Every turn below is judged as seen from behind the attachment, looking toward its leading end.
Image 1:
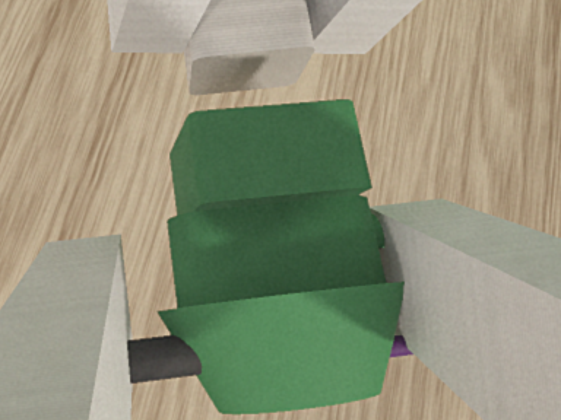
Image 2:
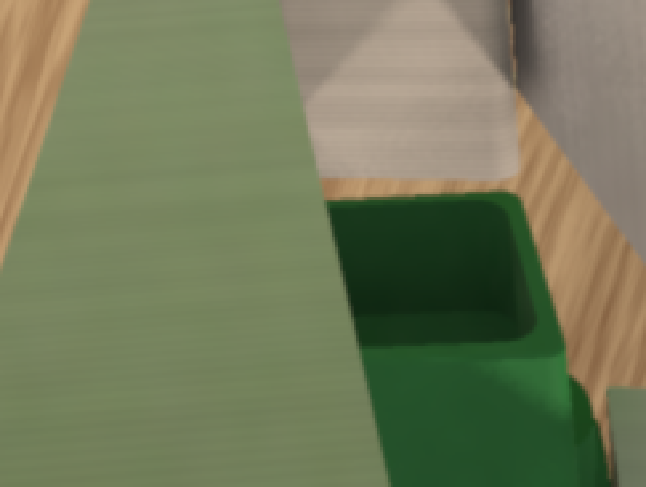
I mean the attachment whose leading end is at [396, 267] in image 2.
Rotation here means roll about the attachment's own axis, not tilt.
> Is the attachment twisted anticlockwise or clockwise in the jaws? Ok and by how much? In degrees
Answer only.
clockwise, 7 deg
